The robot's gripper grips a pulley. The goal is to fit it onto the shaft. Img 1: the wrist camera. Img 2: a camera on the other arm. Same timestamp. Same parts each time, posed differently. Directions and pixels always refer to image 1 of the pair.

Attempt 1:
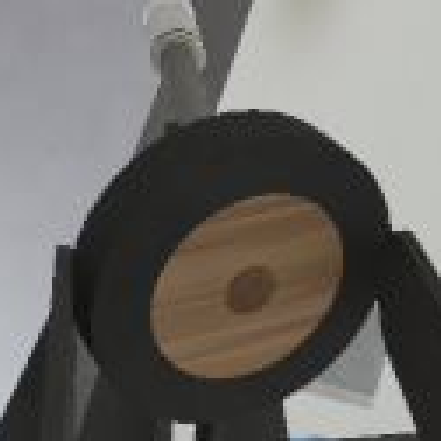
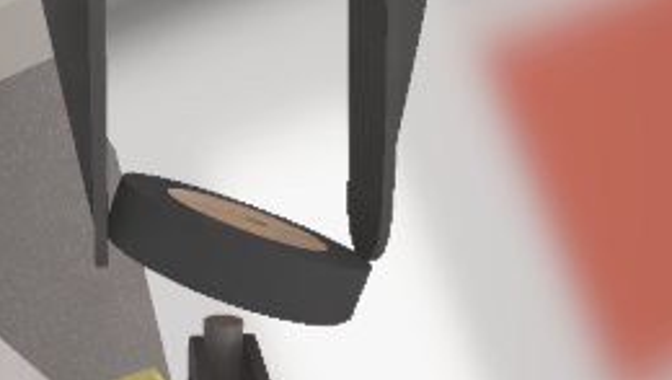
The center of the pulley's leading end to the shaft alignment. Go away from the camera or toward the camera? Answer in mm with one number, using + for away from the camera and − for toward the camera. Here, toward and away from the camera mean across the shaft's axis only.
-2.9

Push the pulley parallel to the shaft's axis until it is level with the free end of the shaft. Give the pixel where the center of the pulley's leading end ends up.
(212, 221)

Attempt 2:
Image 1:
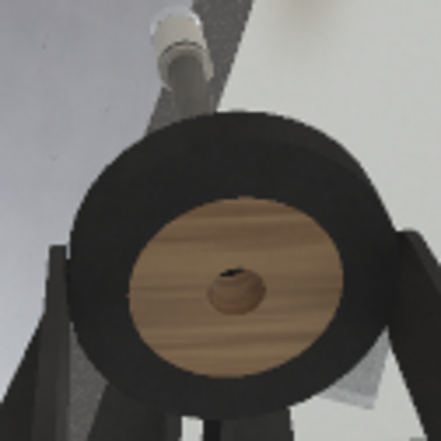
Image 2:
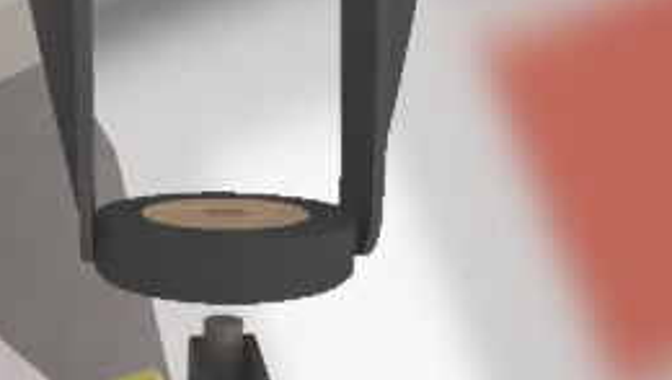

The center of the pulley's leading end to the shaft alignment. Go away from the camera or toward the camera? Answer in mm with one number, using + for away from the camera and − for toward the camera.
0.0

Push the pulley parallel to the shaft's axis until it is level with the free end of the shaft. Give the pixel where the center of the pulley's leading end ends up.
(220, 220)

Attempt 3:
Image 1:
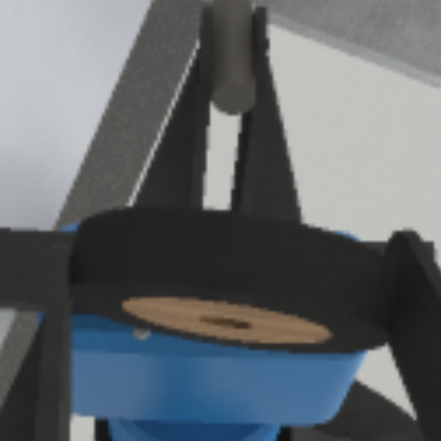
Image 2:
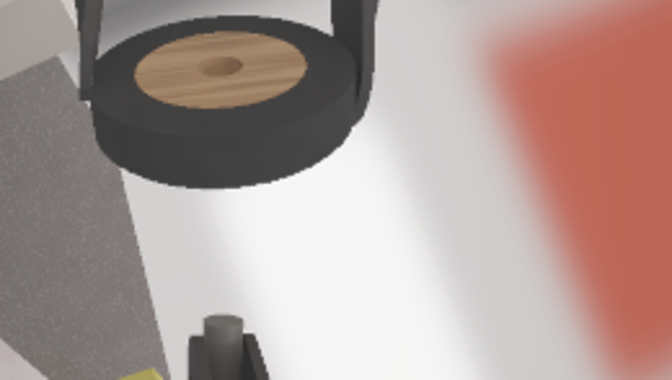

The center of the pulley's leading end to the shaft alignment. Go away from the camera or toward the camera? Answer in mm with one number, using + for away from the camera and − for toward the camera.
3.7

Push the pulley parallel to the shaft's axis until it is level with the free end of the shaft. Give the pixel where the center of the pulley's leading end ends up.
(235, 83)

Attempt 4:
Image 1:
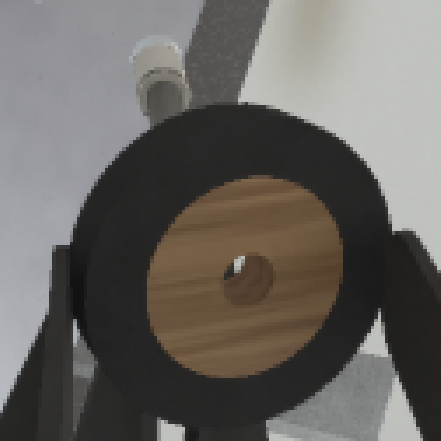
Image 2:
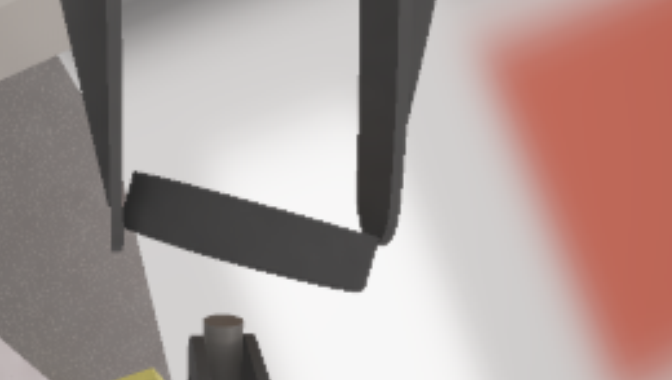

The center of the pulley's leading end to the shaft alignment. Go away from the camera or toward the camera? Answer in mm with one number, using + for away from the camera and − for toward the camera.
1.3

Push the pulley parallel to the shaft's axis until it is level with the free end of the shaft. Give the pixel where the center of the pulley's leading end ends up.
(212, 222)
